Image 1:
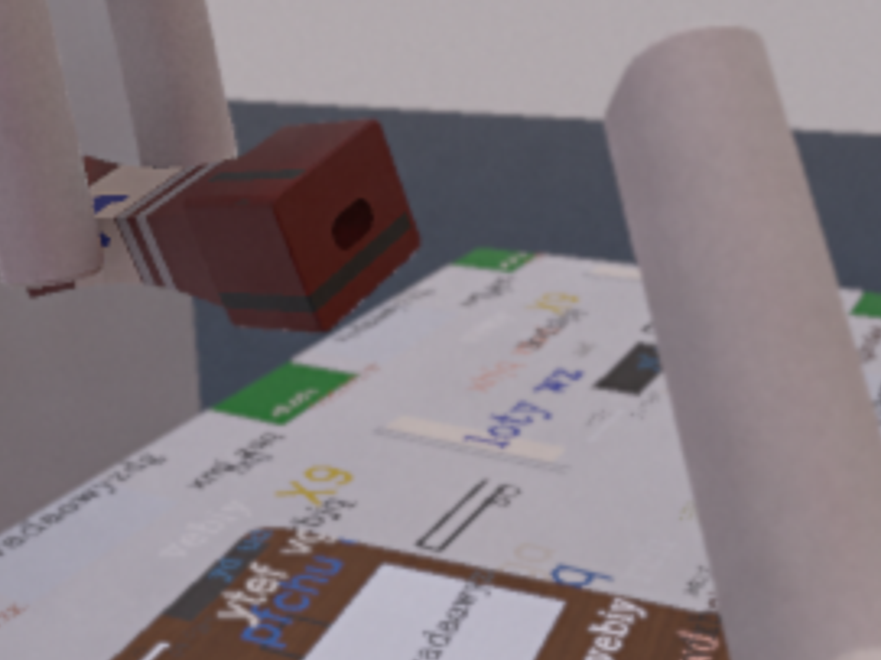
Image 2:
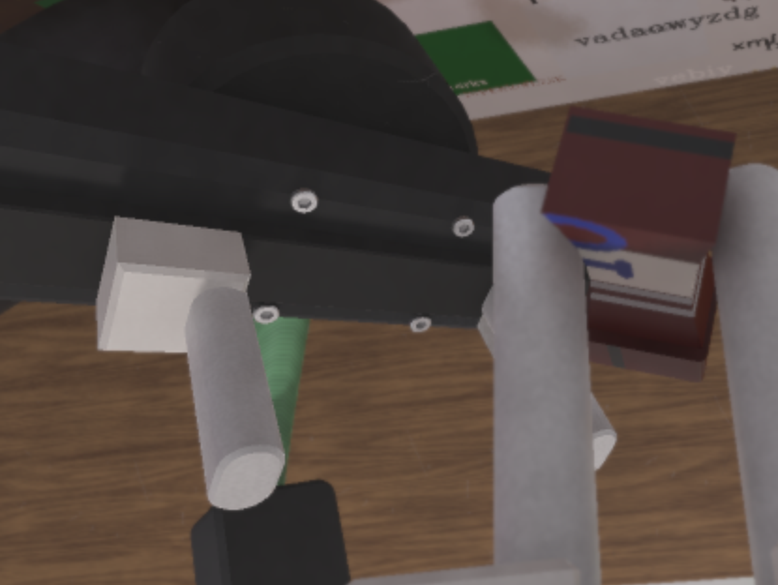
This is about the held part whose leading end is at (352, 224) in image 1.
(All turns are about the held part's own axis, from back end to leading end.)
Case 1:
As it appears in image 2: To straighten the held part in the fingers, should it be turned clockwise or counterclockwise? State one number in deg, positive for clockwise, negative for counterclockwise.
-17
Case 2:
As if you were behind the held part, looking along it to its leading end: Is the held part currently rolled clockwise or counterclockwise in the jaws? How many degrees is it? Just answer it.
clockwise, 17 deg
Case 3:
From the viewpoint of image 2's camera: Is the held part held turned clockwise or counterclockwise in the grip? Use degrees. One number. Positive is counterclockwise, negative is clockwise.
-17
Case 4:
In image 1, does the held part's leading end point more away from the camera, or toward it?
toward
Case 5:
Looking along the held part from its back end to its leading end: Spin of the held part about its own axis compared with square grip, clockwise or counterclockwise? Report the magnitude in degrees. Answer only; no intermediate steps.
clockwise, 17 deg
